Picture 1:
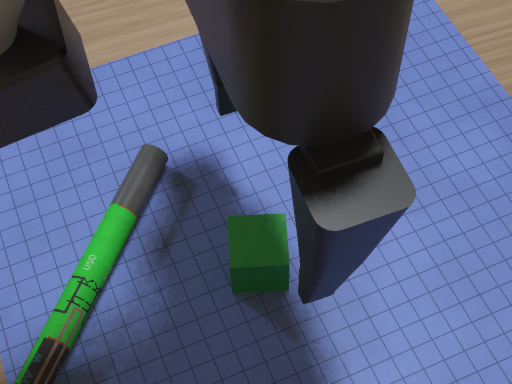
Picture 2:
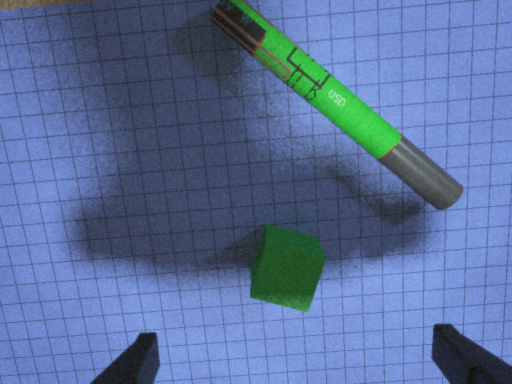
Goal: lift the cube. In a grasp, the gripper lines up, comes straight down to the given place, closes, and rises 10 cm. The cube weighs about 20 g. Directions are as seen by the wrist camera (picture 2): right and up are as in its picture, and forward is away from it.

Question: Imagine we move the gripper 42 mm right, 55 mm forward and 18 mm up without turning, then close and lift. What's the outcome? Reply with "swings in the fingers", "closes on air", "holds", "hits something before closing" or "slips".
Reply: hits something before closing

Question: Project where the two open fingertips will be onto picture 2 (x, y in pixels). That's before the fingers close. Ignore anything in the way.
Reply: (272, 264) and (460, 257)

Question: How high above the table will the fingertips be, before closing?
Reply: 10 mm
